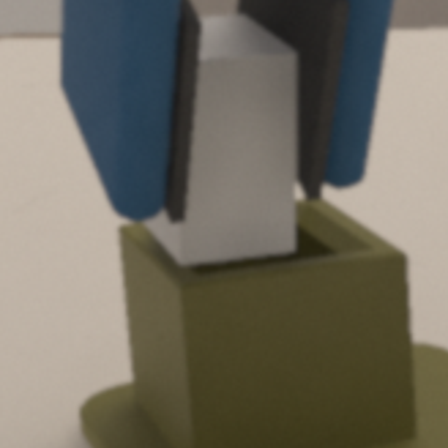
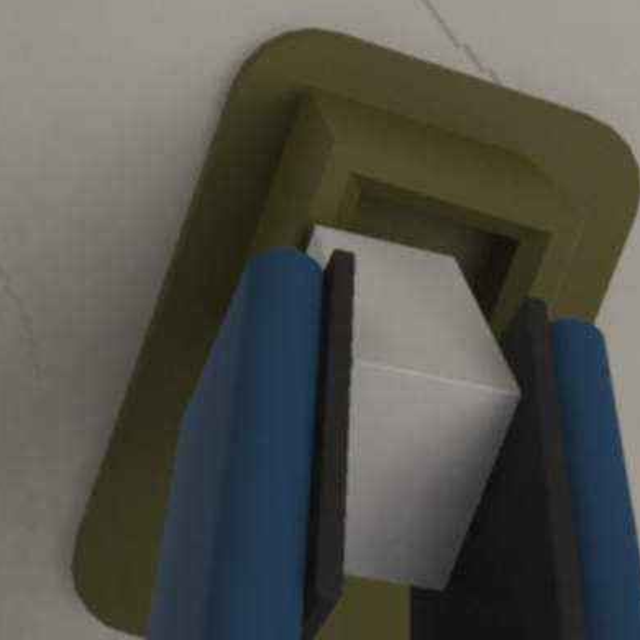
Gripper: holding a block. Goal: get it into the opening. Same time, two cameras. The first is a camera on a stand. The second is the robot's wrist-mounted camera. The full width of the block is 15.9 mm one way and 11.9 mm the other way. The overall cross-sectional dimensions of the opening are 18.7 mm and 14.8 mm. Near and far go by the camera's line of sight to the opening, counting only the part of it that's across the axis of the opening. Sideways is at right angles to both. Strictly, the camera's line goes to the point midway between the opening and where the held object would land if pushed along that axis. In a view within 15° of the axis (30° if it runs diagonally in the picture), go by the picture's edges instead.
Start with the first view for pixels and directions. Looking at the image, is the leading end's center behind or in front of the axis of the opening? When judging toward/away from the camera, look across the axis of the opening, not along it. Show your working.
The first view: leading end at (213, 233), opening at (255, 237)
The second view: leading end at (355, 326), opening at (408, 325)
Let g be the gap along the axis, d the offset away from the first view's camera, and s the offset to the right in the first view
s ≈ -4.3 mm
In the first view it looks 0.7 mm out along the axis: 0.97 g + 0.25 d = 0.7
In the second view it looks -4.0 mm across the axis (right is positive): 0.85 d + 0.53 s = -4.0
Solving: g = 1.2 mm, d = -2.0 mm
Answer: in front

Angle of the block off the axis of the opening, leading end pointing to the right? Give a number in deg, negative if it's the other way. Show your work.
Leading end at (213, 233)
20 mm back along its center line: (212, 41)
If it were straight, that would be at (197, 38)
The difference has a component of 14.1 px to the right
At about 10.12 px/mm, that's 14.1 / 10.12 = 1.4 mm
Its tail end leans asin(1.4 / 20) = 4° that way, so its leading end points to the left
Answer: -4

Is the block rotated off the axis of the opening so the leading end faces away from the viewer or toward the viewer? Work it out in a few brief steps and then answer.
Leading end at (213, 233)
20 mm back along its center line: (212, 41)
If it were straight, that would be at (197, 38)
The difference has a component of 3.0 px toward the viewer
At about 1.64 px/mm, that's 3.0 / 1.64 = 1.8 mm
Its tail end leans asin(1.8 / 20) = 5° that way, so its leading end points away from the viewer
Answer: away

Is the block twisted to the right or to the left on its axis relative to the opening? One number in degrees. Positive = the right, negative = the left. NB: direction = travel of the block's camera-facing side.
3
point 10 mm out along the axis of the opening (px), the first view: (248, 142)
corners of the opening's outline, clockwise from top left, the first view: (165, 227), (297, 208), (352, 247), (210, 268)
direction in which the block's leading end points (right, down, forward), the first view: [0.01, 0.92, 0.40]
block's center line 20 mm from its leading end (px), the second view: (399, 476)
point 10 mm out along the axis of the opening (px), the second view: (432, 377)
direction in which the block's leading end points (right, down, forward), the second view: [-0.15, -0.29, 0.95]
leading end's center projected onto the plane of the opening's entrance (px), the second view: (353, 320)
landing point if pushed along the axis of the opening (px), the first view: (214, 245)

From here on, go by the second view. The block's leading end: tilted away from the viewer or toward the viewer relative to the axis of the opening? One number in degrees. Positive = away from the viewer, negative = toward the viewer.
-6

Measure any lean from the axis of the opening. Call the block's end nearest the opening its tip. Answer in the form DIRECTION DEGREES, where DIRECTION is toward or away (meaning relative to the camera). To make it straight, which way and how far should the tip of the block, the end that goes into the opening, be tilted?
away 6

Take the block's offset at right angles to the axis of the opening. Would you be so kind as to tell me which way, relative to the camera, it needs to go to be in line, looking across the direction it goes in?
Away from the camera

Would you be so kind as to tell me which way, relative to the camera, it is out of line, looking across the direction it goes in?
Toward the camera

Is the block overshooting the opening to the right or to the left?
left

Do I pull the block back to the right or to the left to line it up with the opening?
right
